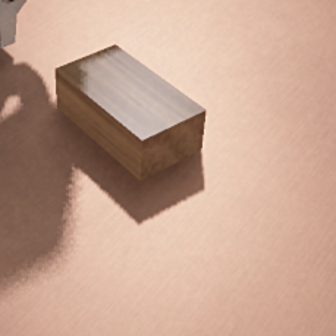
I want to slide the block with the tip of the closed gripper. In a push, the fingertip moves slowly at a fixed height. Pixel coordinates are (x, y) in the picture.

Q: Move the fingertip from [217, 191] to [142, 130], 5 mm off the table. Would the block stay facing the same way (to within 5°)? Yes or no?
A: Yes

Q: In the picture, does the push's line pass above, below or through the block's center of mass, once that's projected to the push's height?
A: Through it

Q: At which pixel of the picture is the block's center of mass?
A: [127, 108]
